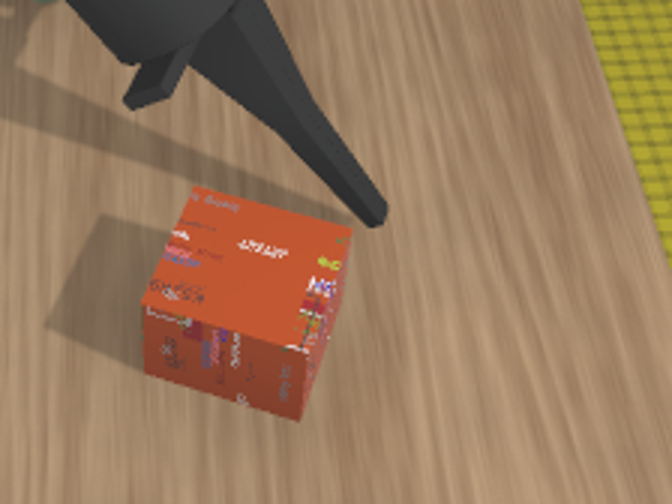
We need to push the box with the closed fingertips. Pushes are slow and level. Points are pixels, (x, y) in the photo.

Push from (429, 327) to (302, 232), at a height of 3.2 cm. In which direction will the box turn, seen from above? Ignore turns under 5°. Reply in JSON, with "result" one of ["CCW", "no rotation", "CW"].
{"result": "CCW"}
